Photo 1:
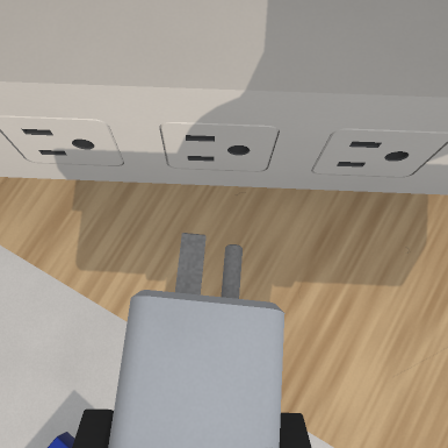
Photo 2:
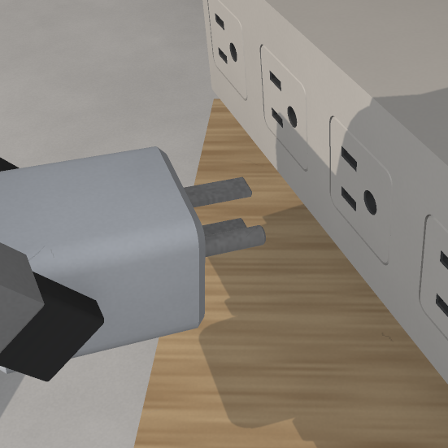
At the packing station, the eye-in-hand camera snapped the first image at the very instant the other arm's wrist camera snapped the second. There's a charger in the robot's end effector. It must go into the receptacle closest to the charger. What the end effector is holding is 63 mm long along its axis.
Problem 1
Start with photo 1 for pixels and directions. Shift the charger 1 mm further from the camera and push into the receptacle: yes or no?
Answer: No. Swing the charger's rear end 3° to the right and 6° further from the camera, pivoting on its tip. Then make that move, and push it straight in.

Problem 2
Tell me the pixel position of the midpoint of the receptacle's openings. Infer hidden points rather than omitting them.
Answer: (218,149)

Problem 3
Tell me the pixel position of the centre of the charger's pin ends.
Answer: (212,244)

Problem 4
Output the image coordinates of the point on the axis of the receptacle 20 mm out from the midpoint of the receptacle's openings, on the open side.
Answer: (215,216)

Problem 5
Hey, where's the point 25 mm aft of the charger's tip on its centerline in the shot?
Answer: (203,336)

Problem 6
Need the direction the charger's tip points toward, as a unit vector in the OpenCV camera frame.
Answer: [0.10, -0.95, 0.31]

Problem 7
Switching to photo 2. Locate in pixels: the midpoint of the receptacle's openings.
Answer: (358,189)

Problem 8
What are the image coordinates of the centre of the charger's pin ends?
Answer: (254,219)

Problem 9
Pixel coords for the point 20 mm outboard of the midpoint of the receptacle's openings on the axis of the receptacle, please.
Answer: (286,212)

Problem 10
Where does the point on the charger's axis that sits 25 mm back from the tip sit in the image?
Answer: (152,240)

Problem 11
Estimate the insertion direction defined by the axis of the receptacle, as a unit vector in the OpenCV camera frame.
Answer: [0.91, -0.28, 0.31]

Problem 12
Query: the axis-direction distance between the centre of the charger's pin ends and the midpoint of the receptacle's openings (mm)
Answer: 28 mm

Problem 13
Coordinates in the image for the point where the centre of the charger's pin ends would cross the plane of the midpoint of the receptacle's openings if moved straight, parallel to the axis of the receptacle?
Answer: (357,186)

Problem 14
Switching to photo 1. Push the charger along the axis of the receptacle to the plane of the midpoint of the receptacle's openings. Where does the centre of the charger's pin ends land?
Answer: (216,148)
